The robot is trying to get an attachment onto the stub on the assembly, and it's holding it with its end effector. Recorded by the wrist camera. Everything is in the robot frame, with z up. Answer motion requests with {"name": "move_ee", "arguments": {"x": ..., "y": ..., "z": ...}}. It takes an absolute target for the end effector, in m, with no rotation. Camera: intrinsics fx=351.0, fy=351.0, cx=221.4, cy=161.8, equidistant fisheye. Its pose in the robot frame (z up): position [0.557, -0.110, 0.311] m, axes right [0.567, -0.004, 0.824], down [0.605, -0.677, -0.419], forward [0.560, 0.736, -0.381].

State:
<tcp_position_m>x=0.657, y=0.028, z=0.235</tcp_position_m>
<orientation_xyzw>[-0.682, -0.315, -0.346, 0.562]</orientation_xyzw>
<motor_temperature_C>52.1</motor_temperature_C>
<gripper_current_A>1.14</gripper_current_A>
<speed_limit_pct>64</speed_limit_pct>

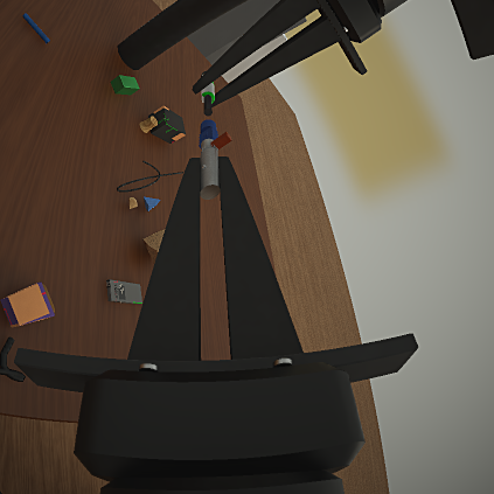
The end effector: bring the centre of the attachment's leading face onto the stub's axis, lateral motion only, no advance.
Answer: {"name": "move_ee", "arguments": {"x": 0.657, "y": 0.028, "z": 0.235}}

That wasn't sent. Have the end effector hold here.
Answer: {"name": "move_ee", "arguments": {"x": 0.657, "y": 0.028, "z": 0.235}}
